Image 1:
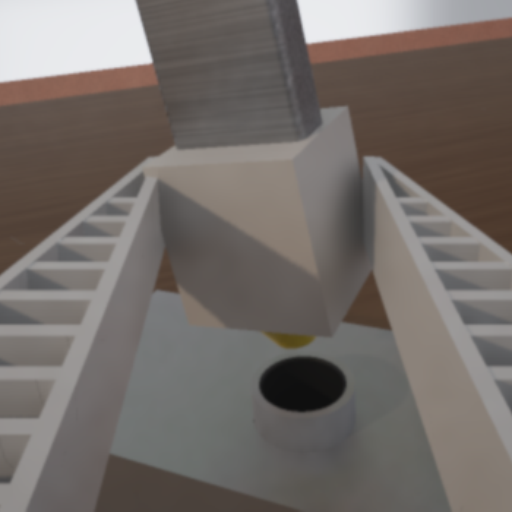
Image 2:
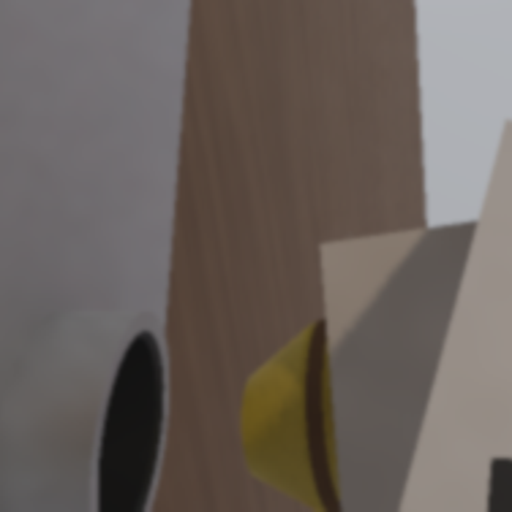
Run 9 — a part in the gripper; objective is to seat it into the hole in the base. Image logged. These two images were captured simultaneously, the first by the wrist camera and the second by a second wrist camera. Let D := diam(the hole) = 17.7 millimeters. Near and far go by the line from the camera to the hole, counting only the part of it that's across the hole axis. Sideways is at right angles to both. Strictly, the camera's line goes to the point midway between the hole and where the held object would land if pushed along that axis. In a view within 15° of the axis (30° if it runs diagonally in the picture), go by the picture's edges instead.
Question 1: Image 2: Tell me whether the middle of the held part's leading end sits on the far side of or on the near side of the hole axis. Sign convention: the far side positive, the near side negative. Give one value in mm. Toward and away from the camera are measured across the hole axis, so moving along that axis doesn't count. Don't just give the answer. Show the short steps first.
Image 2: tip at (255, 425), hole at (133, 436)
Image 1: tip at (296, 335), hole at (302, 382)
Let g be the gap along the axis, d the offset away from image 2's camera, and s the offset downward in image 2
s ≈ -0.9 mm
In image 2 it looks 10.9 mm out along the axis: 0.96 g + 0.28 d = 10.9
In image 1 it looks -0.7 mm across the axis (right is positive): 0.54 d + 0.84 s = -0.7
Solving: g = 11.3 mm, d = 0.1 mm
Answer: 0.1
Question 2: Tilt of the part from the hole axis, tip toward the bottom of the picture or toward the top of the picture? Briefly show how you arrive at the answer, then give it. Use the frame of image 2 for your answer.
Tip at (255, 425)
10 mm back along its center line: (359, 409)
If it were straight, that would be at (361, 424)
The difference has a component of 15.2 px toward the top of the picture
At about 11.43 px/mm, that's 15.2 / 11.43 = 1.3 mm
Its back end leans asin(1.3 / 10) = 7° that way, so its tip points toward the bottom of the picture
Answer: down
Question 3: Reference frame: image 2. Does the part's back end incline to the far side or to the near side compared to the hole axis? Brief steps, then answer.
If it were straight, the part would be seen about 78° from end-on
It's seen about 74° from end-on
Its back end leans 78 - 74 = 4° to the near side, so its tip points to the far side
Answer: near side
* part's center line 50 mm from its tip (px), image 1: (241, 110)
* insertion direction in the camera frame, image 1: [0.07, 0.94, 0.33]
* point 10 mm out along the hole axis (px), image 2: (240, 435)
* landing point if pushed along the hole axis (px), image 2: (135, 425)
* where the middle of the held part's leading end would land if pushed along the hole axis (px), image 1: (299, 380)
